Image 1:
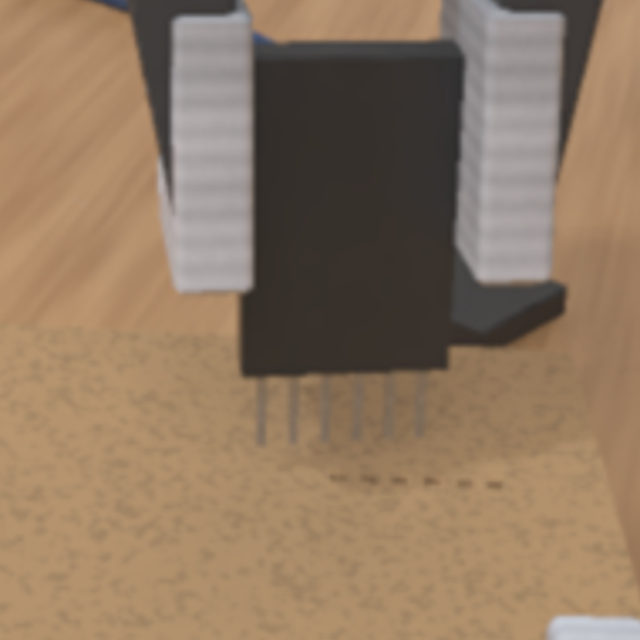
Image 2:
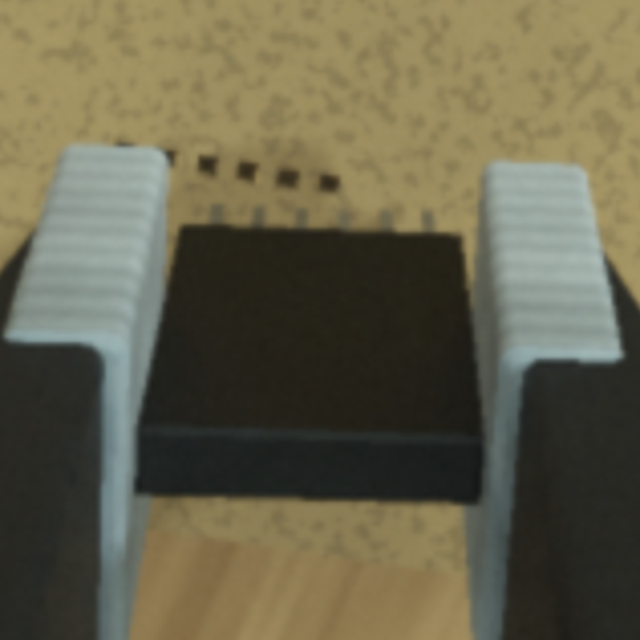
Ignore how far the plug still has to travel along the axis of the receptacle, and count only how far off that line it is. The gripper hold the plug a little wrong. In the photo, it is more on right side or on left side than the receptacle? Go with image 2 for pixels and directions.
Right side

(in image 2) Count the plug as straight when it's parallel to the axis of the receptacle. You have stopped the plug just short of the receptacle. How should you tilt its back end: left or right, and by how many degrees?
Left, 3°

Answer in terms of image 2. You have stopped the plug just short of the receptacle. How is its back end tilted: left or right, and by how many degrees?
Right, 3°

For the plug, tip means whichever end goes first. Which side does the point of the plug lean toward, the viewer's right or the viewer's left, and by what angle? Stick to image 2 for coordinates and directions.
The viewer's left, 3°

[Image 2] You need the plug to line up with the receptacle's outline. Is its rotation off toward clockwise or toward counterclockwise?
It's off toward counterclockwise.
